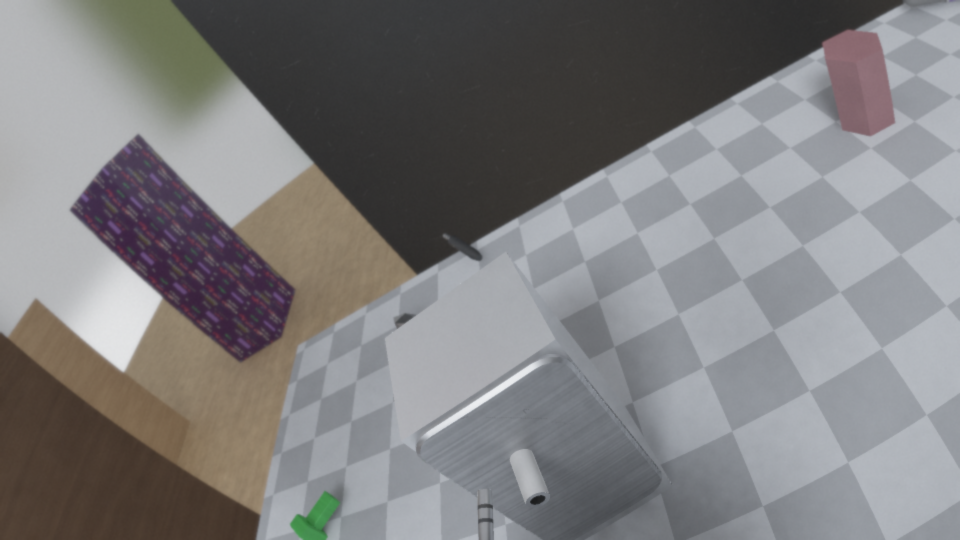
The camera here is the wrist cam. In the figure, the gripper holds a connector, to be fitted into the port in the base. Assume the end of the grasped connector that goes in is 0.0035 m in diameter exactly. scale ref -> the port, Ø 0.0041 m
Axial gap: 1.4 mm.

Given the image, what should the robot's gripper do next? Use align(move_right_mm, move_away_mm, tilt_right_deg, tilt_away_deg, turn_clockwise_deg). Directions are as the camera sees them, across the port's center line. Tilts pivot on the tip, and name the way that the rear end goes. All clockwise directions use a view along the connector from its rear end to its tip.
align(11.4, 14.1, 14, -11, 0)
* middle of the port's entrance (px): (537, 499)
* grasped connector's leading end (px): (484, 489)
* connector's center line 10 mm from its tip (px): (485, 529)
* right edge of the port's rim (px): (545, 497)
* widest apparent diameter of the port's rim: 16 px
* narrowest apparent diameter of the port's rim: 8 px
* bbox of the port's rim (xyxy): [530, 495, 545, 504]
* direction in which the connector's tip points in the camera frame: [-0.02, -0.71, 0.71]
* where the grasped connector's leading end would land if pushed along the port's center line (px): (483, 485)
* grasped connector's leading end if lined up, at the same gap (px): (539, 504)
